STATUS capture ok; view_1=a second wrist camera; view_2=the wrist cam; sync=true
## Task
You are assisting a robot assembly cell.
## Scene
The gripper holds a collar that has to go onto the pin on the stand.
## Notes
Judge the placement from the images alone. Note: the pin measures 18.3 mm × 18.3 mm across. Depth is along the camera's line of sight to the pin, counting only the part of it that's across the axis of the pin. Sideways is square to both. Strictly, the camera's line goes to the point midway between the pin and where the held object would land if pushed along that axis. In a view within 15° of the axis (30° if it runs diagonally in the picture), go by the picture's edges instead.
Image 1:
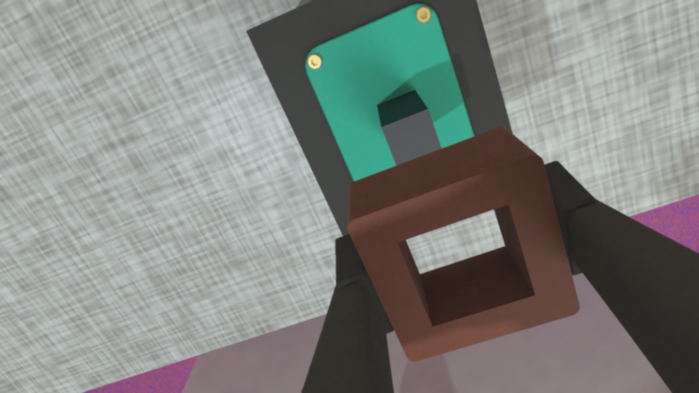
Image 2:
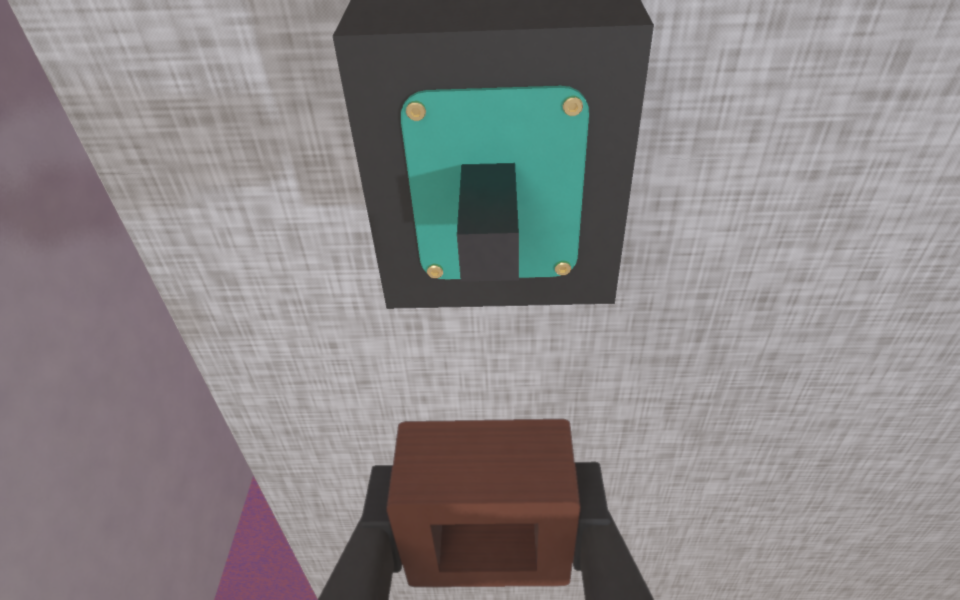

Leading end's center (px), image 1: (448, 223)
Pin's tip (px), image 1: (412, 140)
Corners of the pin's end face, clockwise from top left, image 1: (381, 127), (428, 108), (443, 153), (397, 170)
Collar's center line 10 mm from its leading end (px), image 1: (458, 246)
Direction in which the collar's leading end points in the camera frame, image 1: [0.02, -0.40, 0.92]
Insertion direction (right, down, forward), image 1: [0.02, -0.40, 0.92]
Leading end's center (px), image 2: (486, 467)
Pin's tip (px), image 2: (488, 258)
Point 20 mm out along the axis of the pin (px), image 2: (488, 303)
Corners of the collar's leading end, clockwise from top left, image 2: (396, 420), (570, 417), (562, 506), (416, 508)
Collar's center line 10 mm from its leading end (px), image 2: (486, 508)
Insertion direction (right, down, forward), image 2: [0.01, -0.68, 0.73]
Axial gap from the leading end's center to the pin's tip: 71.5 mm
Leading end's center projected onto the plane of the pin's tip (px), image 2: (487, 262)
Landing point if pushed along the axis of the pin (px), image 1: (412, 136)
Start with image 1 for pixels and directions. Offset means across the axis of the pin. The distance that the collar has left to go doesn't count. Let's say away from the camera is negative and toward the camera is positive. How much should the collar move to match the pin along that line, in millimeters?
-1.5 mm
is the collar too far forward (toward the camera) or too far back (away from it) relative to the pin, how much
too far forward, 1.5 mm
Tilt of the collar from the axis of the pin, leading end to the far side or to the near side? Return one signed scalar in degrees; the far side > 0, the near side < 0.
0
